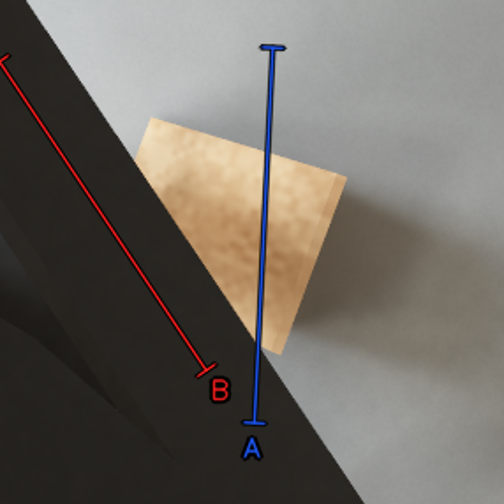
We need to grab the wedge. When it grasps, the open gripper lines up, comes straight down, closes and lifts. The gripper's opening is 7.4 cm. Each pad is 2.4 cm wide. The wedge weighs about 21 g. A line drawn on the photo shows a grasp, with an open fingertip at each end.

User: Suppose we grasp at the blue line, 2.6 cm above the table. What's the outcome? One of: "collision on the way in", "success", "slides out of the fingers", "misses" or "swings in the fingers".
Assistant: success
